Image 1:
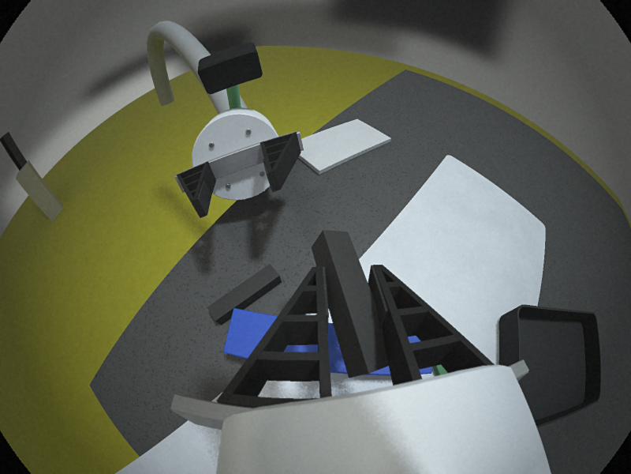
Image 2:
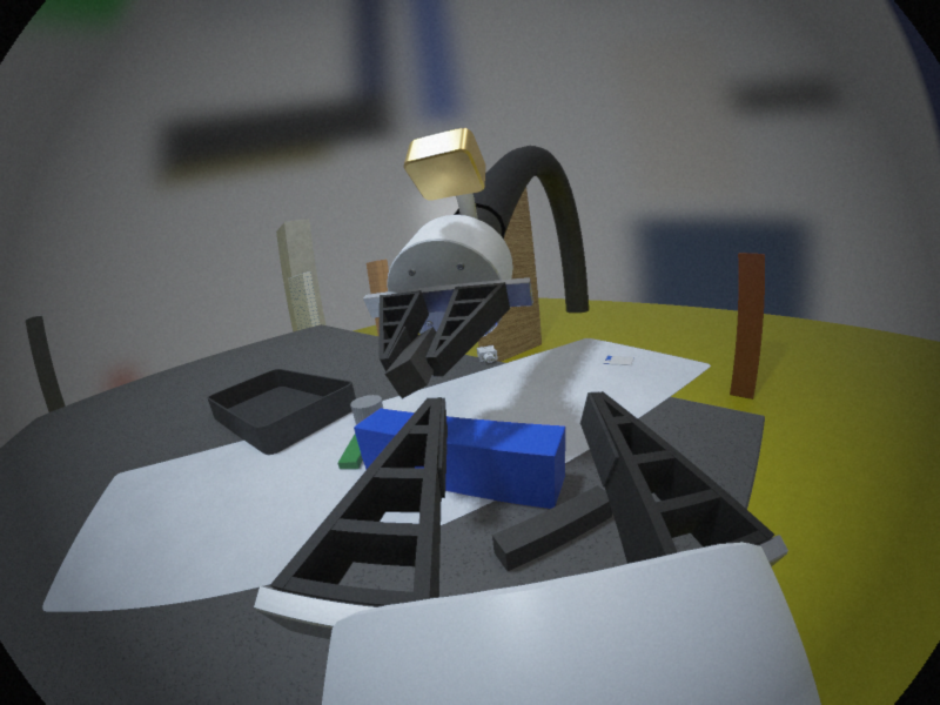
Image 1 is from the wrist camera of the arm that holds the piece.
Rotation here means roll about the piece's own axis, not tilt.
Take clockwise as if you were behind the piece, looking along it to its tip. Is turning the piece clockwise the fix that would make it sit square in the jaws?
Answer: no
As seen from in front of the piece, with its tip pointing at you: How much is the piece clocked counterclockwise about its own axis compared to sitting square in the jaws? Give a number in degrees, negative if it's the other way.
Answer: 24
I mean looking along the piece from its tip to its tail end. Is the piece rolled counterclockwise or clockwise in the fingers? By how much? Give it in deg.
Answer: 24 deg counterclockwise
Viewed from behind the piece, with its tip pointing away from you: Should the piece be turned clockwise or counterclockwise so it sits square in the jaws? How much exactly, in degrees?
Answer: 24 deg counterclockwise
